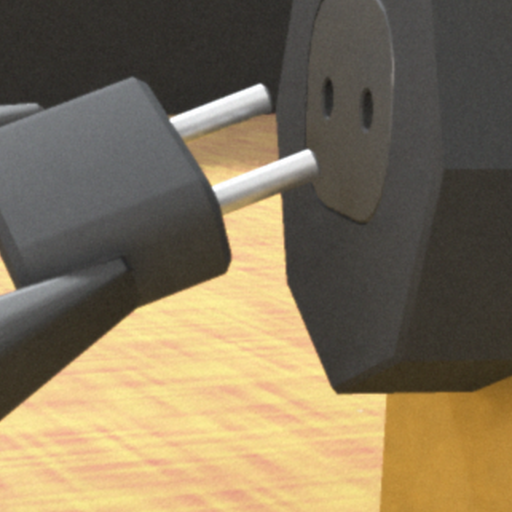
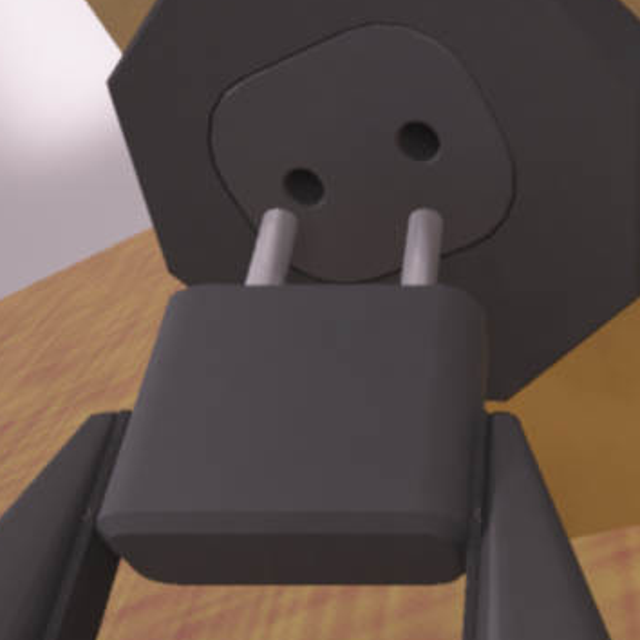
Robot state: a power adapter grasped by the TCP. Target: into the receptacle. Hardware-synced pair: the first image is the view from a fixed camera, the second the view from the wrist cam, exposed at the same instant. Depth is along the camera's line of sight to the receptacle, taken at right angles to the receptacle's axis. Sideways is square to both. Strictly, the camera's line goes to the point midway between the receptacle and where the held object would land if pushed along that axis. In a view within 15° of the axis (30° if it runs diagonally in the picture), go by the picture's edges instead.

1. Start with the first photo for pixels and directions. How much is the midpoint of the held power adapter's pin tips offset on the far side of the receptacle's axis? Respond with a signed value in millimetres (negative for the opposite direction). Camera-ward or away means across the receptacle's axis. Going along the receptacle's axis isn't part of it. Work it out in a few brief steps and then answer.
The first photo: tip at (291, 129), receptacle at (346, 103)
The second photo: tip at (354, 217), receptacle at (359, 166)
Let g be the gap along the axis, d the offset away from the first photo's camera, and s the offset downward in the first photo
s ≈ 3.8 mm
In the first photo it looks 7.9 mm out along the axis: 0.95 g + 0.3 d = 7.9
In the second photo it looks 5.7 mm out along the axis: 0.54 g + 0.79 d + 0.28 s = 5.7
Solving: g = 8.2 mm, d = 0.2 mm
=> +0.2

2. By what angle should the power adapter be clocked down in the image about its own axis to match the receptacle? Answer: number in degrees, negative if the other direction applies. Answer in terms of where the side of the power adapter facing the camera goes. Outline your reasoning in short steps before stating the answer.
Across its tip, its midline runs from (289, 118) to (293, 140)
Matched to the receptacle, that would run from (287, 116) to (296, 142)
So it's rolled about 26° down in the image
=> -26

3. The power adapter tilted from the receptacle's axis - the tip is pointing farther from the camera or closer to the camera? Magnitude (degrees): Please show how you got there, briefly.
If it were straight, the power adapter would be seen about 74° from end-on
It's seen about 78° from end-on
Its back end leans 78 - 74 = 4° farther from the camera, so its tip points closer to the camera
=> Closer, 4°
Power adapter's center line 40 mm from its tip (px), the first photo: (39, 226)
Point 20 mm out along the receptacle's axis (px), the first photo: (214, 102)
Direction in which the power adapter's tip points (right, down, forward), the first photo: [0.93, -0.36, 0.09]
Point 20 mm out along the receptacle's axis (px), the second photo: (303, 237)
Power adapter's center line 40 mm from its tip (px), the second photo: (302, 501)
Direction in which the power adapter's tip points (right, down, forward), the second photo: [0.00, -0.80, 0.59]
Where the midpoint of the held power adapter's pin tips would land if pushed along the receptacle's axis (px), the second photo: (374, 190)
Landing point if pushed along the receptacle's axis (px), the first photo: (344, 129)

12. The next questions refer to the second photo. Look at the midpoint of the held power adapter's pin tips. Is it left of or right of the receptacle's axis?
Right

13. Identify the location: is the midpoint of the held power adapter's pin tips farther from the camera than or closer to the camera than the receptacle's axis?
Farther
